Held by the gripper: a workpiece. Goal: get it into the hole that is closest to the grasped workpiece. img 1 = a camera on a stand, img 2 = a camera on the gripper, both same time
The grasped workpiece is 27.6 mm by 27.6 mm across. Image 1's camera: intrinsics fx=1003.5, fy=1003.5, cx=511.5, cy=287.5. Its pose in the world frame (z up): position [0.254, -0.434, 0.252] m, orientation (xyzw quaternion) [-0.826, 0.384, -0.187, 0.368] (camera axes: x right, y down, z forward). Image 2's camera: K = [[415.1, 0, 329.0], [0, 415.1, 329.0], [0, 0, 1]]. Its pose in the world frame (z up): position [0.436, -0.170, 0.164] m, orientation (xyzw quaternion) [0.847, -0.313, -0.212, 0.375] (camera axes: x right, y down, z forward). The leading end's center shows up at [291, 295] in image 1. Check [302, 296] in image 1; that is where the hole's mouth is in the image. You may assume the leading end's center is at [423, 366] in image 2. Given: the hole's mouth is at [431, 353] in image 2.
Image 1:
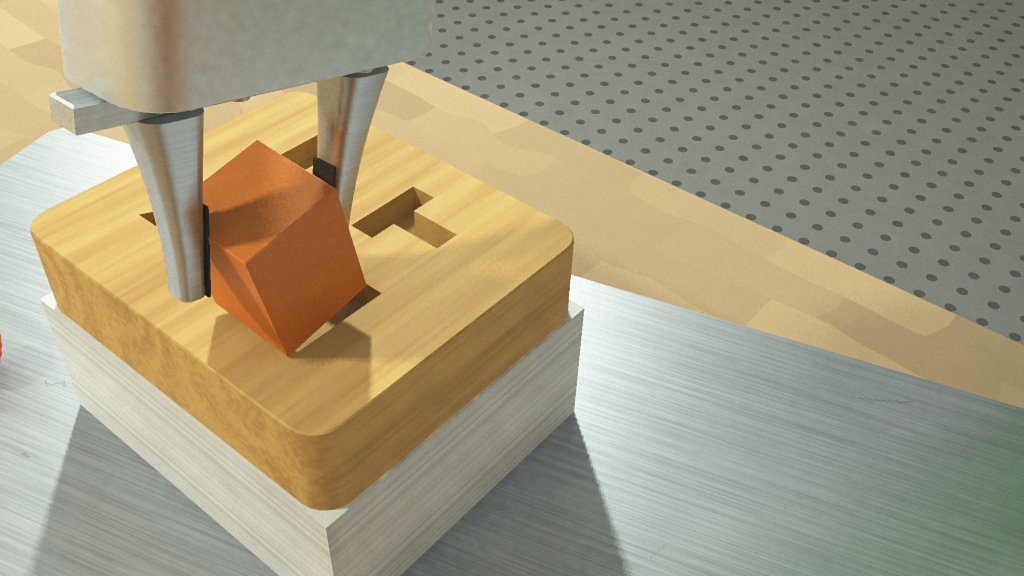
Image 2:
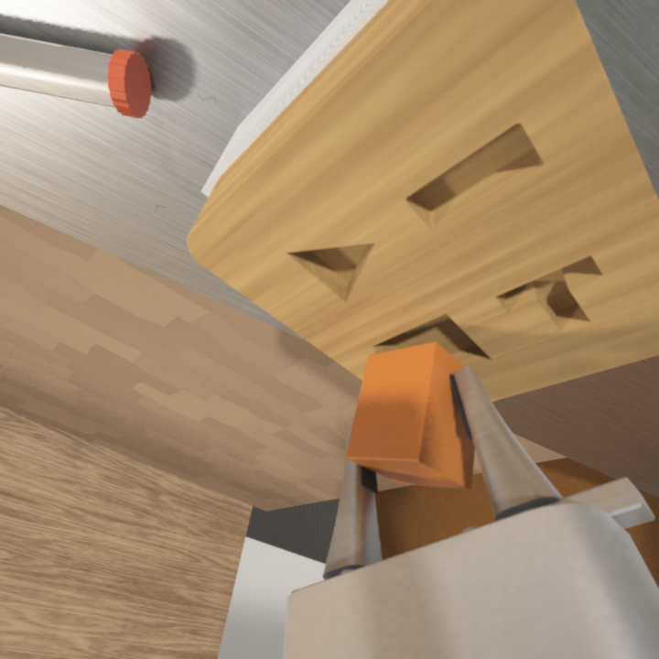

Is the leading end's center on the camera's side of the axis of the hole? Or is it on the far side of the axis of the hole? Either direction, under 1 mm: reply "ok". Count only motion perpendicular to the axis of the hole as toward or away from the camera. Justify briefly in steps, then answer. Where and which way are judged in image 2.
Image 2: leading end at [423, 366], hole at [431, 353]
Image 1: leading end at [291, 295], hole at [302, 296]
Let g be the gap along the axis, d the offset away from image 2's camera, and s the offset to the right in image 2
s ≈ -2.9 mm
In image 2 it looks 4.6 mm out along the axis: 0.8 g + 0.6 d + 0.01 s = 4.6
In image 1 it looks 0.8 mm out along the axis: 0.75 g - 0.66 d + 0.04 s = 0.8
Solving: g = 3.7 mm, d = 2.8 mm
Final answer: far side
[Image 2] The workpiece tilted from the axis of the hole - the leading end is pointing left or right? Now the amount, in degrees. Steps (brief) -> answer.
Leading end at [423, 366]
30 mm back along its center line: [410, 451]
If it were straight, that would be at [425, 448]
The difference has a component of 15.6 px left
At about 3.32 px/mm, that's 15.6 / 3.32 = 4.7 mm
Its tail end leans asin(4.7 / 30) = 9° that way, so its leading end points right
Final answer: 9 deg right
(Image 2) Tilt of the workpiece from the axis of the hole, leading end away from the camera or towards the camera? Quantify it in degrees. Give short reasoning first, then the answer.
If it were straight, the workpiece would be seen about 55° from end-on
It's seen about 64° from end-on
Its tail end leans 64 - 55 = 9° away from the camera, so its leading end points towards the camera
Final answer: 9 deg towards
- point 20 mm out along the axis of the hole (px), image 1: [293, 236]
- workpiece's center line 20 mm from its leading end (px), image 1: [270, 245]
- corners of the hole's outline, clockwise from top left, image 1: [222, 300], [307, 247], [381, 293], [297, 352]
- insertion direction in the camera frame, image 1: [-0.03, 0.75, 0.66]
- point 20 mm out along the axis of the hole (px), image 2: [433, 403]
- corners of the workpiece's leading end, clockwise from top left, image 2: [368, 354], [436, 340], [480, 379], [413, 386]
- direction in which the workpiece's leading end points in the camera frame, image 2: [0.24, -0.85, 0.46]
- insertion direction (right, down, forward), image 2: [0.12, -0.77, 0.63]
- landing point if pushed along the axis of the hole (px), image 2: [423, 357]
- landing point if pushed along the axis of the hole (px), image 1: [293, 305]
